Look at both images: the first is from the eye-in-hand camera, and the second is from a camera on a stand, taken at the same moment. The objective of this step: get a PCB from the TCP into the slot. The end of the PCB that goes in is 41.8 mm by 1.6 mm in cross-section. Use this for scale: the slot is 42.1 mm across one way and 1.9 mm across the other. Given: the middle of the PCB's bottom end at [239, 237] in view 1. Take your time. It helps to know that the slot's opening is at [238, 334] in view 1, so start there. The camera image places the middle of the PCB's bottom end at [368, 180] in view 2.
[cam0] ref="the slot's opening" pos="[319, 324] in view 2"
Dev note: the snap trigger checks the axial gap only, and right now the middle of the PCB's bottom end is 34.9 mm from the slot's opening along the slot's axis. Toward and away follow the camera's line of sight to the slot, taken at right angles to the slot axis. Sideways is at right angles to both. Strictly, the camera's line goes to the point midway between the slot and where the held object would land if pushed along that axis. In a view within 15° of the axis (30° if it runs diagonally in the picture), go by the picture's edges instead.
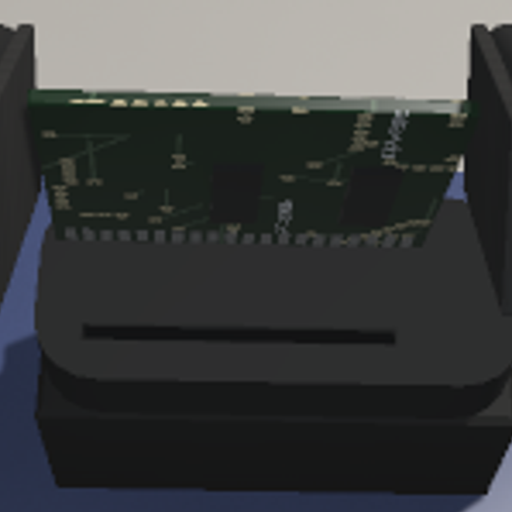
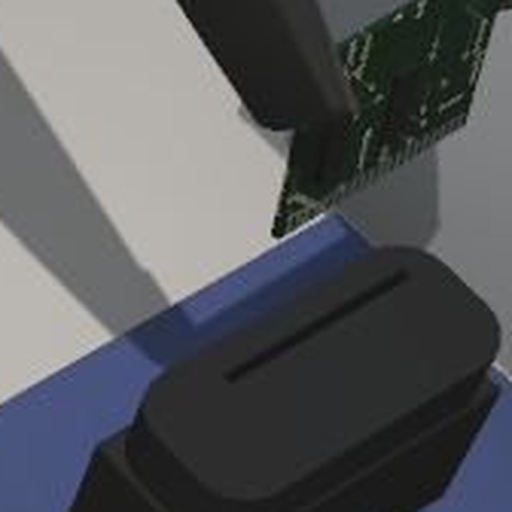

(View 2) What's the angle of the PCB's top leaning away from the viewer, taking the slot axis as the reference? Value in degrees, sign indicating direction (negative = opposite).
1.6

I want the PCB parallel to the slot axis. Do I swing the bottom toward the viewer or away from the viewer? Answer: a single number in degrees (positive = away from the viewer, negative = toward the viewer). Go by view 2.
1.6

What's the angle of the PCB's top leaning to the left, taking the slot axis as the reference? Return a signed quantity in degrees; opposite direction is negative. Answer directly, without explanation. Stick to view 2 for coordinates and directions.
7.3

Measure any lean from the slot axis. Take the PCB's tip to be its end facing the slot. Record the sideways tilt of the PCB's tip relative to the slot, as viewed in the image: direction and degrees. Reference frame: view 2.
Right, 7.3°

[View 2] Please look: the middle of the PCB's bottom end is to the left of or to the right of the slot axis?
Left

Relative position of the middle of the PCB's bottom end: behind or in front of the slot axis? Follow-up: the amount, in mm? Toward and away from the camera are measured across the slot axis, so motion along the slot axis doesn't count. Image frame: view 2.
1.3 mm behind

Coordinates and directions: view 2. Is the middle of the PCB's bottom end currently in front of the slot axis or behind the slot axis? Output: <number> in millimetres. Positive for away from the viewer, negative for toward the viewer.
1.3
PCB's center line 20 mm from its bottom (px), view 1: [247, 173]
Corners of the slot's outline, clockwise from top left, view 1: [82, 324], [394, 330], [394, 343], [81, 337]
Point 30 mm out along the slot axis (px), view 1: [239, 234]
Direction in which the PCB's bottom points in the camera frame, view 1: [-0.05, 0.41, 0.91]
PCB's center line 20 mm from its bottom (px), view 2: [392, 89]
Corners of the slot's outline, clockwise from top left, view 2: [223, 374], [404, 267], [412, 275], [231, 382]
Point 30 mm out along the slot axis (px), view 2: [372, 211]
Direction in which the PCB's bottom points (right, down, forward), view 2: [0.01, 0.63, 0.78]
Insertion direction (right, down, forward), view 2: [-0.09, 0.56, 0.82]
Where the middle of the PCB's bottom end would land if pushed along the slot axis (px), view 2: [307, 312]
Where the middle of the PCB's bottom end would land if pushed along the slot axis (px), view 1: [238, 353]

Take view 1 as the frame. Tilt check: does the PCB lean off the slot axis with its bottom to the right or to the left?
Left

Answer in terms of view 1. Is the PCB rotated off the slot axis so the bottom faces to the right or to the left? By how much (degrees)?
2.0° left

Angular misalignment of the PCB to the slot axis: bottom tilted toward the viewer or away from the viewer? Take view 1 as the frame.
Away

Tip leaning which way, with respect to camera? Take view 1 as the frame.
Away from the camera.
